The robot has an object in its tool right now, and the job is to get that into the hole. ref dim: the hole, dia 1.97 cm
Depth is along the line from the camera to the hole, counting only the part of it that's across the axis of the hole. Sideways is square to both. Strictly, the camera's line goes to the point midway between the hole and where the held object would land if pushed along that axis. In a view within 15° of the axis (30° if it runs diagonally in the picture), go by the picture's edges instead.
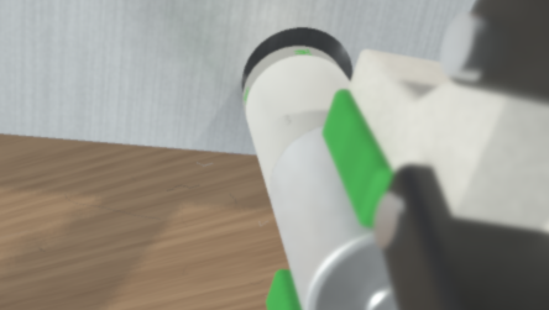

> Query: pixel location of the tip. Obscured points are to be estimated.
(294, 96)
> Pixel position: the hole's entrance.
(297, 80)
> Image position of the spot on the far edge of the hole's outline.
(314, 126)
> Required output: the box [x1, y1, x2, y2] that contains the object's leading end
[242, 45, 345, 143]
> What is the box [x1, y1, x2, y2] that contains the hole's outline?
[241, 27, 352, 130]
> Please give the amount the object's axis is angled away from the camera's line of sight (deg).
22
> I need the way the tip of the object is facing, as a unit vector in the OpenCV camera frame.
[0.01, -0.45, 0.90]
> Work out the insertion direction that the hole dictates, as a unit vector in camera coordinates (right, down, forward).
[0.02, -0.51, 0.86]
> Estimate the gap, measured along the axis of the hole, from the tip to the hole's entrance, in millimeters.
2.1
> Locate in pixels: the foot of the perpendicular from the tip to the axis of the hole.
(298, 85)
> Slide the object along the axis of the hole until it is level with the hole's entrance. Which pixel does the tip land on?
(292, 91)
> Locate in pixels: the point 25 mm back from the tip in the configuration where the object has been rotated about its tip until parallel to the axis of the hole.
(318, 162)
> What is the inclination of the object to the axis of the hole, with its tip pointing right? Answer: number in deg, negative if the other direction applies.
-2
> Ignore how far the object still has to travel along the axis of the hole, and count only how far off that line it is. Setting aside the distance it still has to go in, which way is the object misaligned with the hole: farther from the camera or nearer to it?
Farther
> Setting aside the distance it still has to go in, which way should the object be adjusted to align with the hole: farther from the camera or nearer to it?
Nearer
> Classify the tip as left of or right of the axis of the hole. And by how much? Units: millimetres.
1.4 mm left
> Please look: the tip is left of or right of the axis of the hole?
Left
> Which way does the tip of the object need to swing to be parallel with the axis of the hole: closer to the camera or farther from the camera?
Closer
